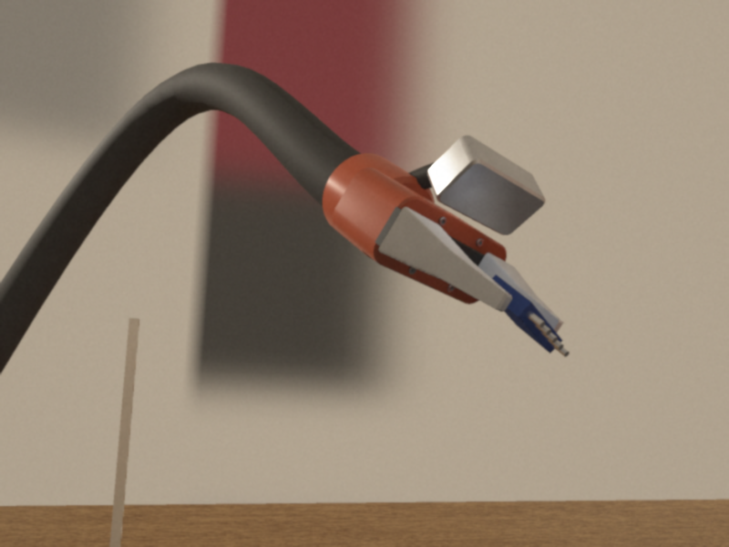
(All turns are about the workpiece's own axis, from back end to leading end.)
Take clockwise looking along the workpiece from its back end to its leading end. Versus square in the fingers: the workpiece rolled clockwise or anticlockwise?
anticlockwise

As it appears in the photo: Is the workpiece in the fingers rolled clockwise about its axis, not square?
yes
